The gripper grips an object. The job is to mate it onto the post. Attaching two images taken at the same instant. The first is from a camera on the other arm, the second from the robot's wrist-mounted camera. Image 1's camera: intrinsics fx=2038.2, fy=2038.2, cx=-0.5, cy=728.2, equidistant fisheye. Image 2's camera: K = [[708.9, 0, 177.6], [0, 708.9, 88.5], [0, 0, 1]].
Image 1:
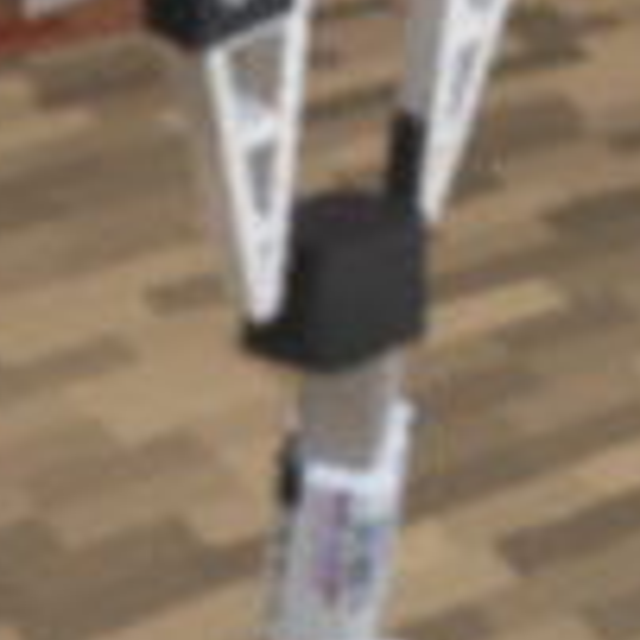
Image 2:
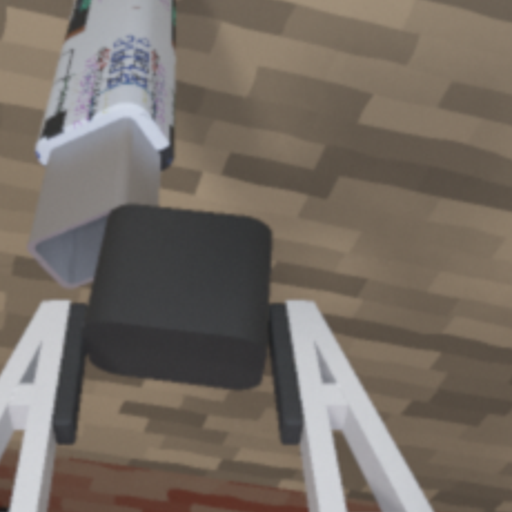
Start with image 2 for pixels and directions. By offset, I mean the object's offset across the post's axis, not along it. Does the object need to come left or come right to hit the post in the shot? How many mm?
Left, 15 mm

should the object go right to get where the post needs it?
no

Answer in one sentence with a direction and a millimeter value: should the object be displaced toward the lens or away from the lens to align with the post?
It should be displaced 9 mm away from the lens.

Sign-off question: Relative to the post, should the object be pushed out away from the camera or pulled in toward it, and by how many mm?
Out away from the camera, 9 mm

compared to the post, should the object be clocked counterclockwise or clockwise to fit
counterclockwise

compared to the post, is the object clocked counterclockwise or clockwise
clockwise

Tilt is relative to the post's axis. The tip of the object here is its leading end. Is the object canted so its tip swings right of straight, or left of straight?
Right

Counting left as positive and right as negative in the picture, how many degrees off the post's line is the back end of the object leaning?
6.5°

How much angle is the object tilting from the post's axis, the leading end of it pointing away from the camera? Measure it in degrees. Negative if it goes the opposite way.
-13.9

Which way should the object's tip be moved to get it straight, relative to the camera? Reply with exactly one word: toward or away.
away

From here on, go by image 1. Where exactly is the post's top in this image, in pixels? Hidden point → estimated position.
(360, 305)

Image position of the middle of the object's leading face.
(334, 340)

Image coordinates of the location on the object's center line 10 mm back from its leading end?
(334, 271)

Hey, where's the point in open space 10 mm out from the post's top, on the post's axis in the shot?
(367, 247)

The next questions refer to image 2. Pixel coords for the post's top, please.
(92, 249)

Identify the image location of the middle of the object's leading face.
(189, 241)

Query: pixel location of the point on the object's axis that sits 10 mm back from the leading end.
(181, 303)

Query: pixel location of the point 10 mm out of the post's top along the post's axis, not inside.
(85, 299)

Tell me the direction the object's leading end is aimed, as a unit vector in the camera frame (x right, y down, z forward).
[0.13, -0.73, 0.67]

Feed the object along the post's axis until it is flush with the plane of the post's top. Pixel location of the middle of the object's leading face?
(189, 215)

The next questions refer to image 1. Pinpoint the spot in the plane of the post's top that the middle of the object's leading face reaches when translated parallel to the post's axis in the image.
(331, 371)
